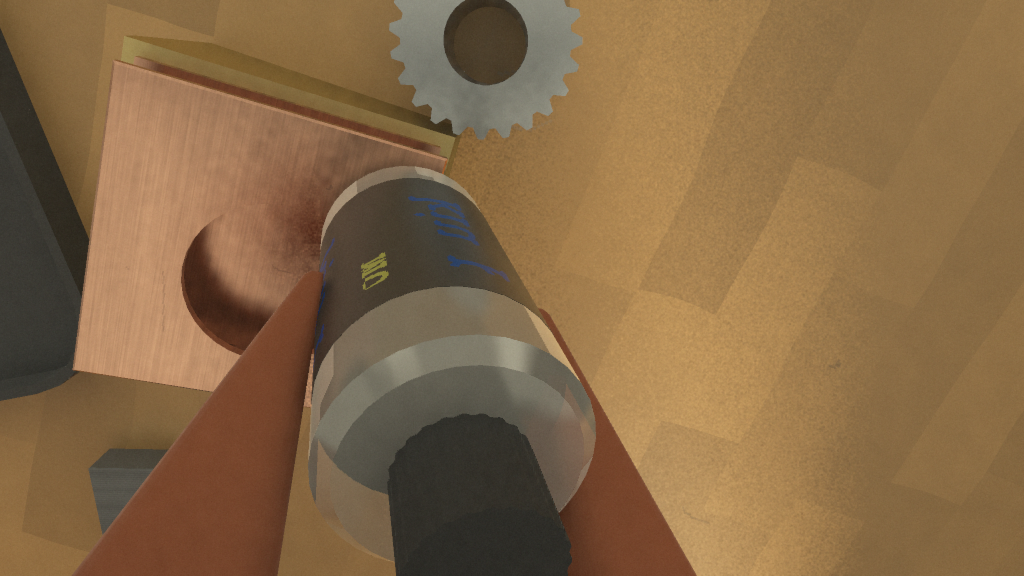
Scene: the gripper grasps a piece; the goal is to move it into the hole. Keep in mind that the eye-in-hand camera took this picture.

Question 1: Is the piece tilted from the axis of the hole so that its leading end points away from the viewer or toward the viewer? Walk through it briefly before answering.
Leading end at [405, 242]
50 mm back along its center line: [446, 407]
If it were straight, that would be at [435, 383]
The difference has a component of 24.0 px away from the viewer
At about 7.88 px/mm, that's 24.0 / 7.88 = 3.0 mm
Its back end leans asin(3.0 / 50) = 3° that way, so its leading end points toward the viewer
Answer: Toward
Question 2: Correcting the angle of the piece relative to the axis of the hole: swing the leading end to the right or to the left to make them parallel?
Right
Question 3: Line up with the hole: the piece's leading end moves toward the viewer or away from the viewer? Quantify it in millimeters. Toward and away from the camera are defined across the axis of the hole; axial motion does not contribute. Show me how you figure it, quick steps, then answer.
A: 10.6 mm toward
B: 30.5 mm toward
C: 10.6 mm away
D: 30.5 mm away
Leading end at [405, 242], hole at [273, 286]
Gap along the axis ≈ 1.0 mm
Pushed straight in, it lands at [404, 240]
Its miss has a component of 55.8 px toward the viewer
Scale that way ≈ 5.24 px/mm
Offset = 55.8 / 5.24 = 10.6 mm
Answer: C
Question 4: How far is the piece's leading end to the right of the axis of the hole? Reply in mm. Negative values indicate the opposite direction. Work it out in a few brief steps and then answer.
Leading end at [405, 242], hole at [273, 286]
Gap along the axis ≈ 1.0 mm
Pushed straight in, it lands at [404, 240]
Its miss has a component of 127.5 px to the right
Scale that way ≈ 5.77 px/mm
Offset = 127.5 / 5.77 = 22.1 mm
Answer: +22.1
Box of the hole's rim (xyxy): [181, 204, 360, 360]
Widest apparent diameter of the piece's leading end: 140 px
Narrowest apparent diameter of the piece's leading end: 129 px
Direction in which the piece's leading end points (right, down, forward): [-0.24, -0.43, 0.87]
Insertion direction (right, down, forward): [-0.21, -0.37, 0.90]
